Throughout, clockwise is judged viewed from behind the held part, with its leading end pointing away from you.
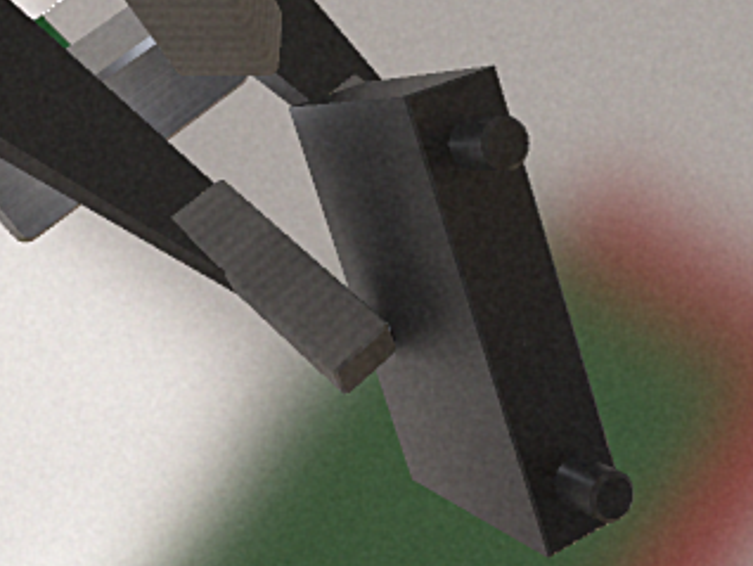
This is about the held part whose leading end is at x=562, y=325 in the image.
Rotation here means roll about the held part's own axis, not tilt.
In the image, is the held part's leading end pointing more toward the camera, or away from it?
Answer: Toward
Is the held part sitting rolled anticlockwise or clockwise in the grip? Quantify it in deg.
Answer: Anticlockwise, 19°
